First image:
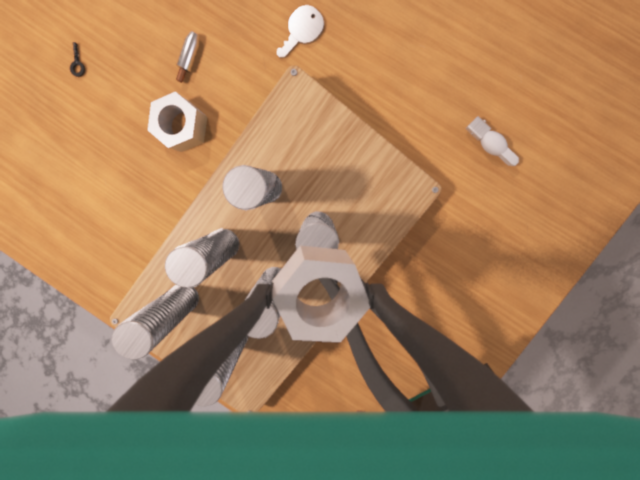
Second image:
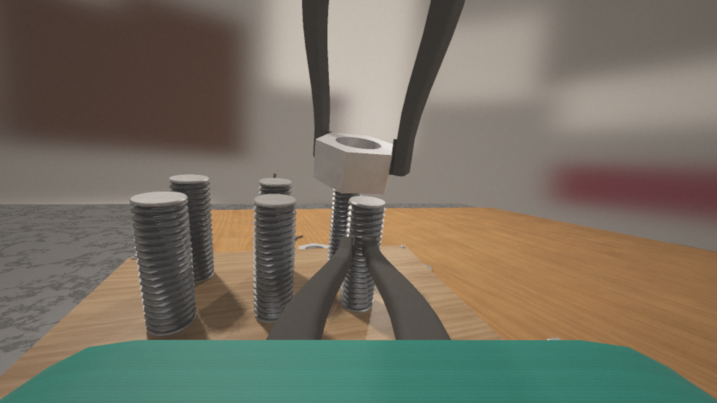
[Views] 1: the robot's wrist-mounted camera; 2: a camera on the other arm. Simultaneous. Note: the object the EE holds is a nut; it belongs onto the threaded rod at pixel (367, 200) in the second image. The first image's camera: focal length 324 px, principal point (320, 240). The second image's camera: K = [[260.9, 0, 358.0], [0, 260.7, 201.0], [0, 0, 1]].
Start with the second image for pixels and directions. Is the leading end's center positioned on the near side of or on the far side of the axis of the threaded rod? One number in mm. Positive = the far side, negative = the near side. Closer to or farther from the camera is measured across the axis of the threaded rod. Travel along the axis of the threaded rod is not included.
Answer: -15

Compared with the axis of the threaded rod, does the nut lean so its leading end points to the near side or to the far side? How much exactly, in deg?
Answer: far side, 10.1°

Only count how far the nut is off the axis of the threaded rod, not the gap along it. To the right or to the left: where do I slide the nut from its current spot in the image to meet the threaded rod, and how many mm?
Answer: To the right, 10 mm

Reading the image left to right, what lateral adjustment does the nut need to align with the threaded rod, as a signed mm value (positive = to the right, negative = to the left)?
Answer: +10 mm

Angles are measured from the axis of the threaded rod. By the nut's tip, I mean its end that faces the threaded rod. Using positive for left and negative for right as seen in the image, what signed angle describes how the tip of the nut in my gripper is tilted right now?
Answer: 2.8°

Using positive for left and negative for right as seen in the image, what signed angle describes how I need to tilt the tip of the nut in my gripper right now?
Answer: -2.8°
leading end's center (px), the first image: (317, 284)
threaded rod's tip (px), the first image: (317, 244)
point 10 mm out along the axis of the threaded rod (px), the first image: (317, 247)
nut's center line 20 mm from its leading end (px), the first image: (323, 302)
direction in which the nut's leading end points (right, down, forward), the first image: [-0.14, -0.28, 0.95]
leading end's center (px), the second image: (353, 179)
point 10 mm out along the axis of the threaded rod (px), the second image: (369, 184)
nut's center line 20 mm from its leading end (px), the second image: (358, 143)
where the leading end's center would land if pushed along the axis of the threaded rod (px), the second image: (350, 205)
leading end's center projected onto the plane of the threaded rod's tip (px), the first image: (317, 275)

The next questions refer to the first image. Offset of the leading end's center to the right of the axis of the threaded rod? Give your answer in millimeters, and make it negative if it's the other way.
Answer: 0

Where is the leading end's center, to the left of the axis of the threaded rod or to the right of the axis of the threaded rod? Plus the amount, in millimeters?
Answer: 0 mm
